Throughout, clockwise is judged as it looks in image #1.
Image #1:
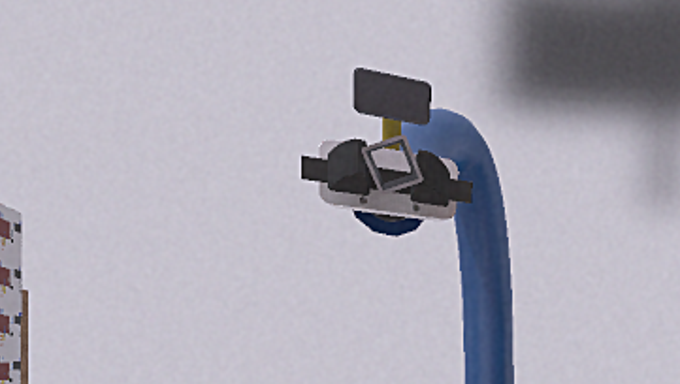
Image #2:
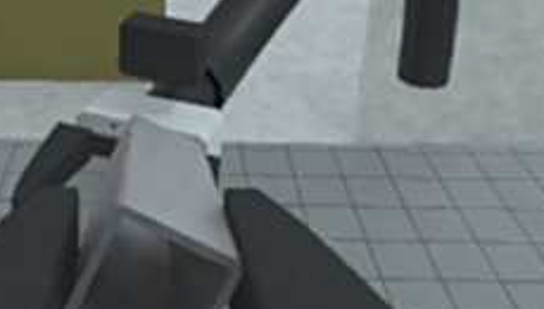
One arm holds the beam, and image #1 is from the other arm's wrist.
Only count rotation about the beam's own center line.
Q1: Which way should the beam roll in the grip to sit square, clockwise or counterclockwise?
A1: Clockwise

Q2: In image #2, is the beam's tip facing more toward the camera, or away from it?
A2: Away

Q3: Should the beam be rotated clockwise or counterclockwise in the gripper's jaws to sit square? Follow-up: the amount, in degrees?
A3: 26° clockwise
